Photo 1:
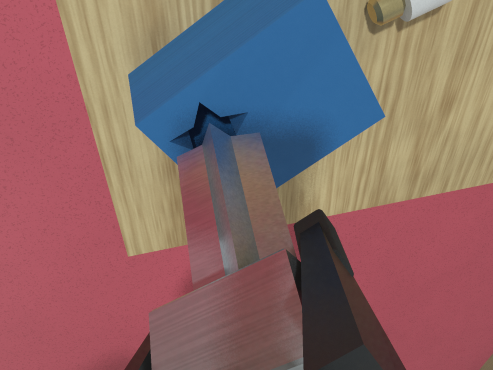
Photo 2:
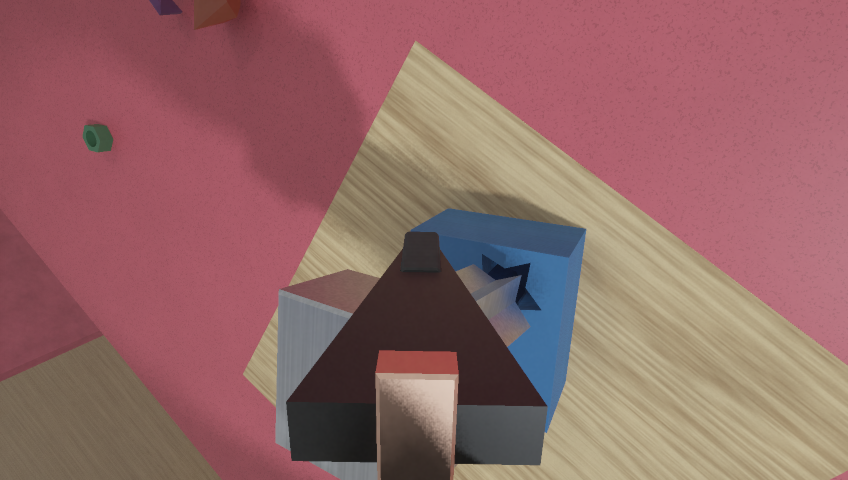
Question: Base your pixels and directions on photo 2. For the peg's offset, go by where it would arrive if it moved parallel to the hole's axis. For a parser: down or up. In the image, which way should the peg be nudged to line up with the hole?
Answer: up
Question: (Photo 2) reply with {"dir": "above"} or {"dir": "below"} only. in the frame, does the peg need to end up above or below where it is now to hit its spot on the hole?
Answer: {"dir": "above"}
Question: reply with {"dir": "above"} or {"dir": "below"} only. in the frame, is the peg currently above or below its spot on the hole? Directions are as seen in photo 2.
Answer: {"dir": "below"}
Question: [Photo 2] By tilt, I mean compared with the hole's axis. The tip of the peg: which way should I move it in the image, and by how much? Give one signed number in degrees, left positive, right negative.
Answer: 5°
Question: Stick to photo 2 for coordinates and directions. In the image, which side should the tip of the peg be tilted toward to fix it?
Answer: Left
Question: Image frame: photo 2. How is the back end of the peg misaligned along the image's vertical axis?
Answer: Tilted up
